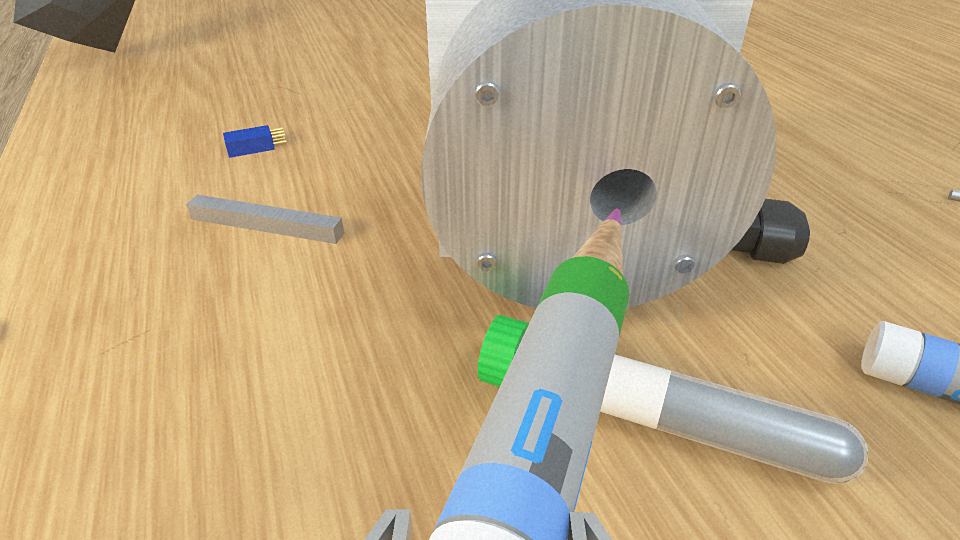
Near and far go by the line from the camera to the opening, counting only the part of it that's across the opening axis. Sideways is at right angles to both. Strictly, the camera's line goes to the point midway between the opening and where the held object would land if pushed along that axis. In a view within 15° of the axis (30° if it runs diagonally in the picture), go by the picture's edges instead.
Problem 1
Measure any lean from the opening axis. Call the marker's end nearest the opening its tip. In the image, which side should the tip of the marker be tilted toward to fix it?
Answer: Left
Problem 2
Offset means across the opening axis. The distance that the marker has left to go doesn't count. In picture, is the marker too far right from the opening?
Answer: No
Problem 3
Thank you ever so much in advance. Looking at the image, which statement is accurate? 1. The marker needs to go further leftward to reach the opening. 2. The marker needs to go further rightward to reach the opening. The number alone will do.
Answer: 2
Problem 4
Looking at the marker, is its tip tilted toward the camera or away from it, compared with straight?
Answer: away
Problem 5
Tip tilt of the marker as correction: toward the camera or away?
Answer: As correction, the tip should be tilted 12° toward the camera.
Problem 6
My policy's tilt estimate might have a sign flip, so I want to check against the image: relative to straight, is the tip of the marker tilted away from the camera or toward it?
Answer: The tip is tilted away from the camera.
